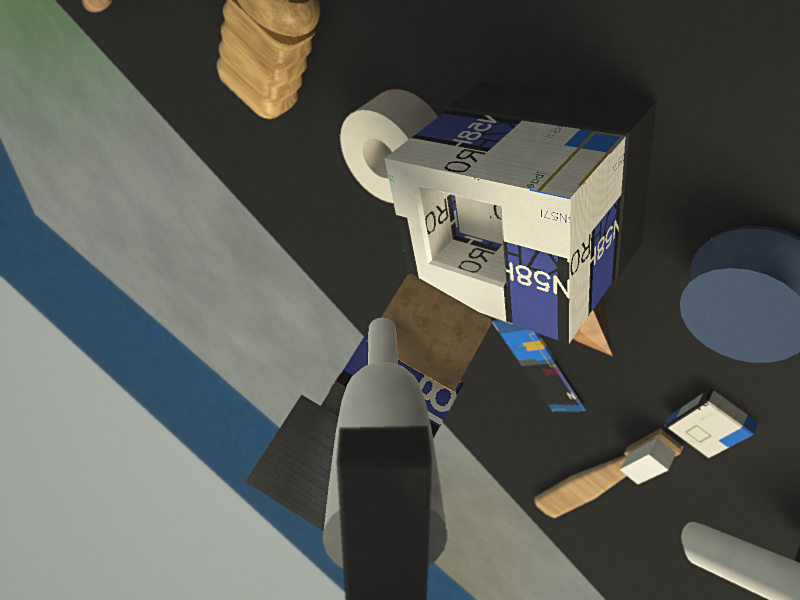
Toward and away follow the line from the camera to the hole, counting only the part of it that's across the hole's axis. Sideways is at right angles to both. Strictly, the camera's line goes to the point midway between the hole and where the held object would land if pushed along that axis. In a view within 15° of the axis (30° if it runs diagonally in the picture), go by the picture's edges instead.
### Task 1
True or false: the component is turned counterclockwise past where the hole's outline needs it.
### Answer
False

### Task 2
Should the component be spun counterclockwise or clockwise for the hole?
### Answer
Counterclockwise

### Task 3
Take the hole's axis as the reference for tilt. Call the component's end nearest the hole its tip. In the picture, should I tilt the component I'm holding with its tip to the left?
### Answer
No

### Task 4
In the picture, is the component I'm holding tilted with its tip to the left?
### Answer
Yes

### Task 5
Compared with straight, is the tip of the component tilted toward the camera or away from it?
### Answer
The tip is tilted 13° toward the camera.

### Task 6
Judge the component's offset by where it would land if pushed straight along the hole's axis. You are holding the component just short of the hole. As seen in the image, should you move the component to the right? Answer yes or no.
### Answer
No

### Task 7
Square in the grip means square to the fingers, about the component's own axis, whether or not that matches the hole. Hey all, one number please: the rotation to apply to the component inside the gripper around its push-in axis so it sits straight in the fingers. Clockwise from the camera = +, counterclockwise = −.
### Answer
-28°

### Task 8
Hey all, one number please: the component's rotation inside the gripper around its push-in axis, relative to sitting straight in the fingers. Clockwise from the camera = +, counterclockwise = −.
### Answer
28°
